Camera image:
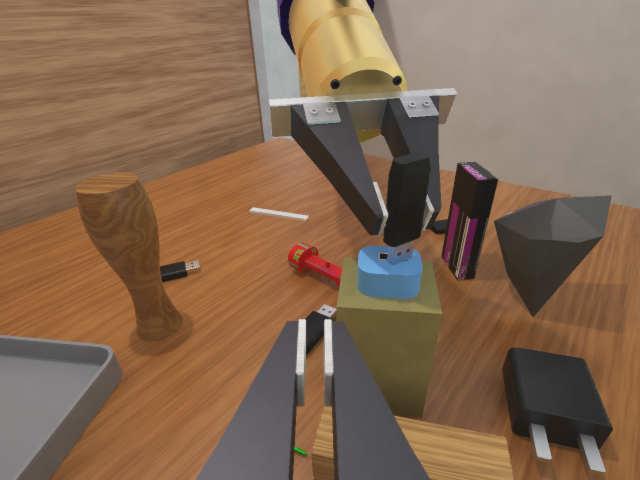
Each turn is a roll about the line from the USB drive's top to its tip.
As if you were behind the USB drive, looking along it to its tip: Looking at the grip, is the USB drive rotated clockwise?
no
